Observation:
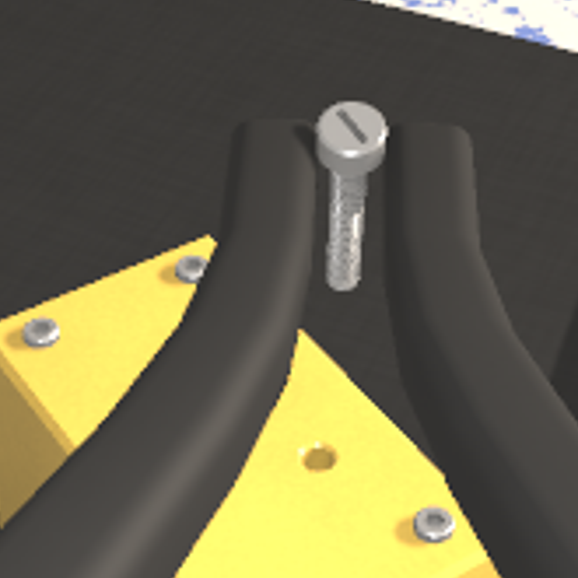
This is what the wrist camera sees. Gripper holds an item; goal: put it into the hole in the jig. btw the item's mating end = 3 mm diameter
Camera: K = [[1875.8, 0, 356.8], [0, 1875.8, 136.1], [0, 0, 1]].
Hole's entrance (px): (317, 457)
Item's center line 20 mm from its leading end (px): (351, 143)
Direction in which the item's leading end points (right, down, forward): [-0.04, 0.62, 0.79]
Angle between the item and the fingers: 69 degrees
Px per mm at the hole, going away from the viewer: 7.2
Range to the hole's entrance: 19.3 cm
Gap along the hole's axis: 2.78 cm
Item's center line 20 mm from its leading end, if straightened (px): (347, 99)
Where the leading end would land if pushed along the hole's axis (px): (337, 488)
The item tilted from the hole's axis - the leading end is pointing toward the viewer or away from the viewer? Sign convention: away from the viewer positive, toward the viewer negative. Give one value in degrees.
+15
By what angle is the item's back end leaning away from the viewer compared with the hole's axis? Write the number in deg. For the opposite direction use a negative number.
-15
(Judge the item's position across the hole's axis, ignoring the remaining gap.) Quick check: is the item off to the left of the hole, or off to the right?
It's off to the right.
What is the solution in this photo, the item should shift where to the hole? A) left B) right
A
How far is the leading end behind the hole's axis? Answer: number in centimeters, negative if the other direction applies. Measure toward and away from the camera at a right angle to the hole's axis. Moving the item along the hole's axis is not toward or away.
-0.42
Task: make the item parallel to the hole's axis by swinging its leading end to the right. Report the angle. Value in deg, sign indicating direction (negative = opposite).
+1
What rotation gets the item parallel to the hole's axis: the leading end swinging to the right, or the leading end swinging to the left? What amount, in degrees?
Right, 1 degree
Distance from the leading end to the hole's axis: 0.47 cm
